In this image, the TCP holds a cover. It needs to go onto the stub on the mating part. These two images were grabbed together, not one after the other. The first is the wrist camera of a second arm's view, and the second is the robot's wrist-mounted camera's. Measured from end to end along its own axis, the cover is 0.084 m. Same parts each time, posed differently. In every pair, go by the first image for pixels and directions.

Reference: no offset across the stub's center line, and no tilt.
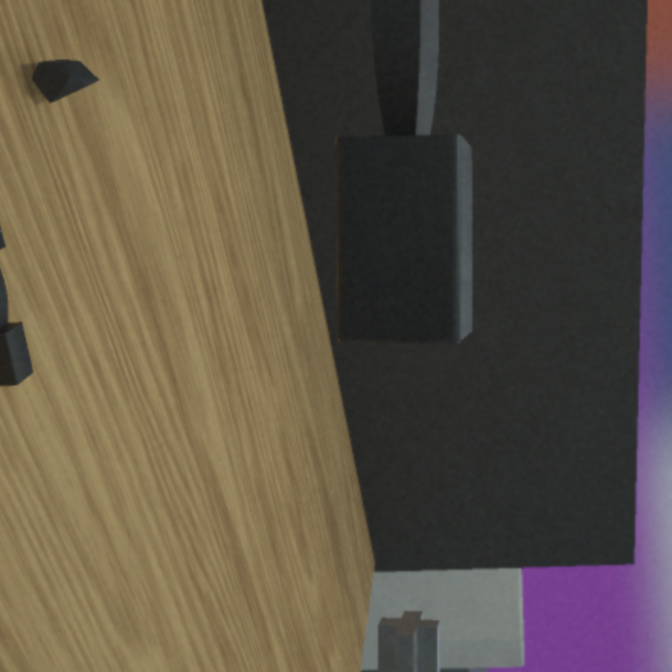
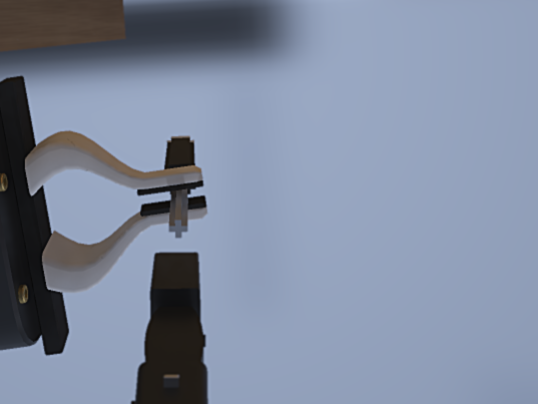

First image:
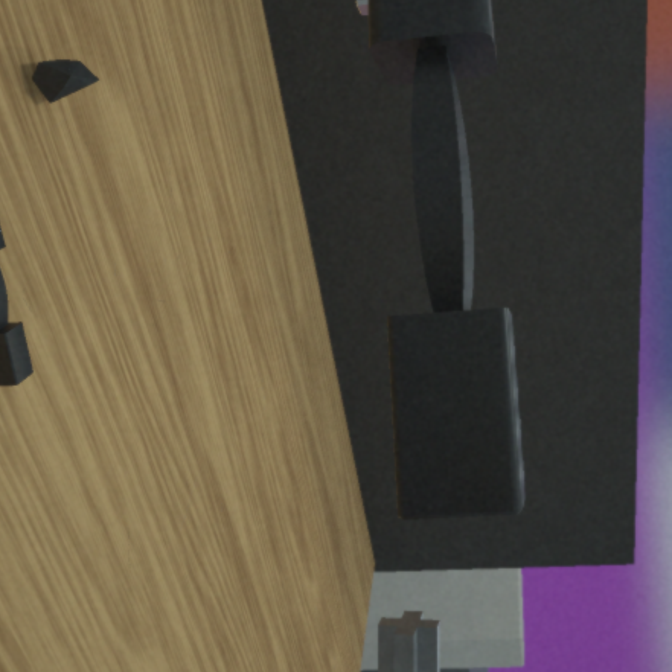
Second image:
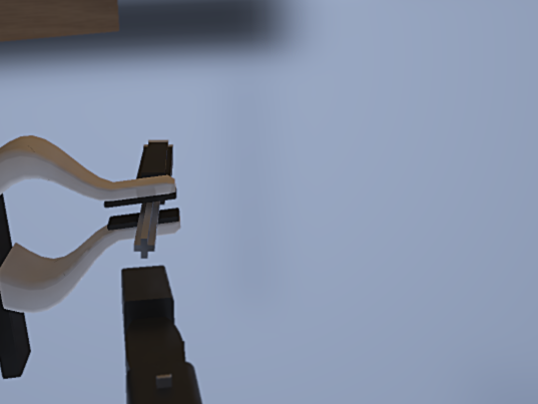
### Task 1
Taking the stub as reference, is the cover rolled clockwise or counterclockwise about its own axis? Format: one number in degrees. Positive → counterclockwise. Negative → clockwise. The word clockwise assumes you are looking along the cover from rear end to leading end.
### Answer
+1
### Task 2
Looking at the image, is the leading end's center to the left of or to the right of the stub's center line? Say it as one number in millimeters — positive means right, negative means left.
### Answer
+5
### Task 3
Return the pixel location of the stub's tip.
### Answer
x=409, y=622
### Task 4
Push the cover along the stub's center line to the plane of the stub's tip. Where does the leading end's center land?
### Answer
x=465, y=622

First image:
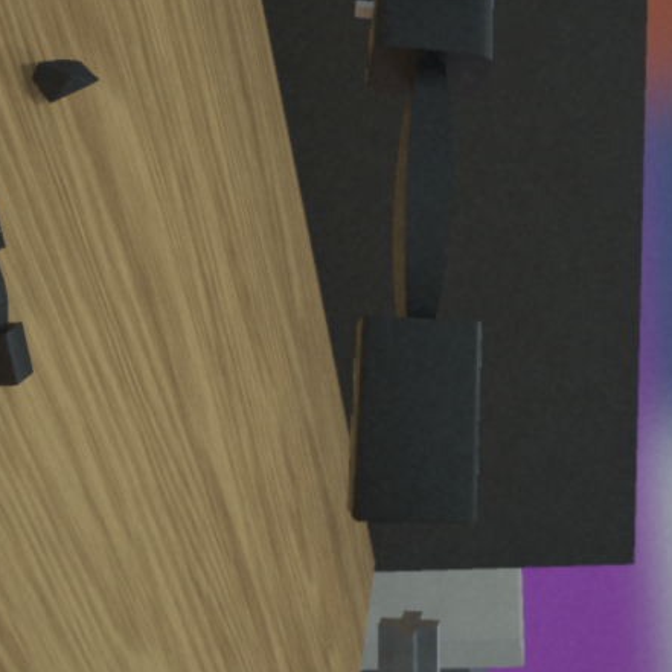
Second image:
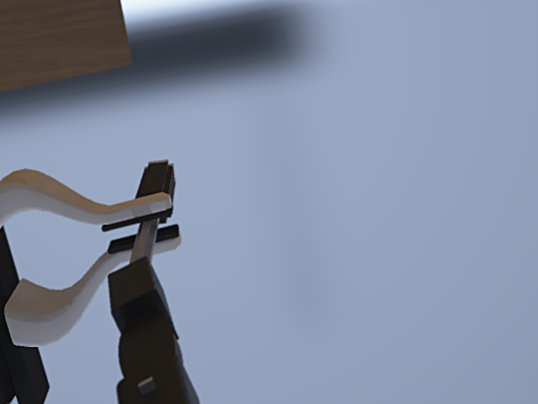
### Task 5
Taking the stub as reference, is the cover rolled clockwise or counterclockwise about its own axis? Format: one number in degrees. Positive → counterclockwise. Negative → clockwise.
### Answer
+16
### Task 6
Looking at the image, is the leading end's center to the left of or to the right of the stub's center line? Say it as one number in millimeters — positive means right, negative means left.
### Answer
0
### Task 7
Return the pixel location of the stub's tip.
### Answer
x=409, y=622
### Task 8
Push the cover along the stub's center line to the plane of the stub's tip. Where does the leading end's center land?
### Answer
x=408, y=622

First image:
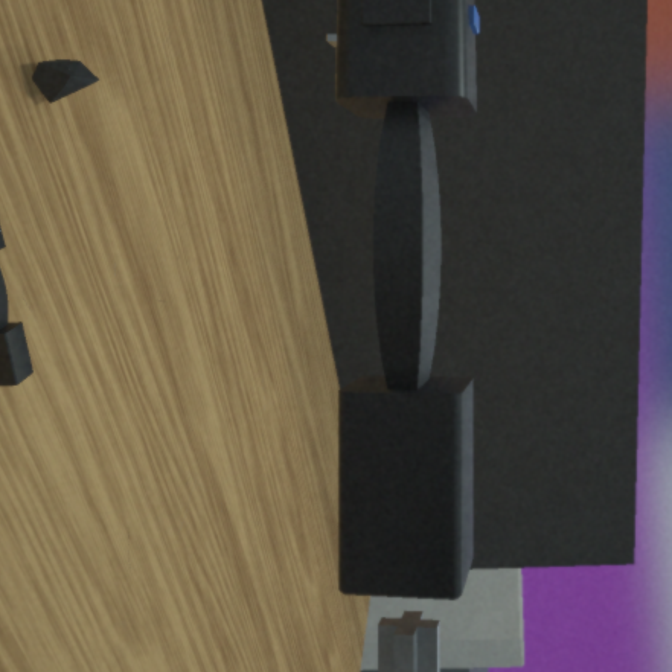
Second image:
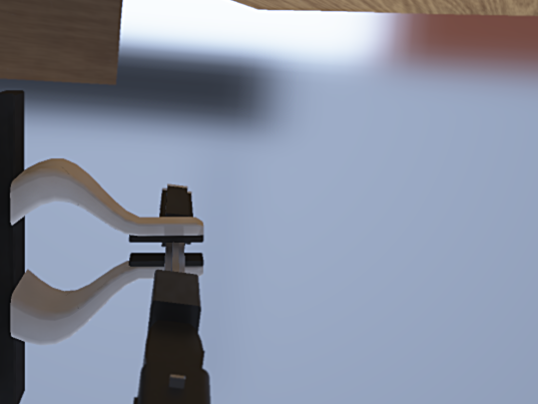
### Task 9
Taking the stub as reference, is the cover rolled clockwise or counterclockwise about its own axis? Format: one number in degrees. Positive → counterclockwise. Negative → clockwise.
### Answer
0
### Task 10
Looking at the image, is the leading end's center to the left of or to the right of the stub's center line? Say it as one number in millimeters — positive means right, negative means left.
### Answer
0
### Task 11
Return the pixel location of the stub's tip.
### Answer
x=409, y=622
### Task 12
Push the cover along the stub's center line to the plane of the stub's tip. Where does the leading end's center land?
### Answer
x=409, y=622
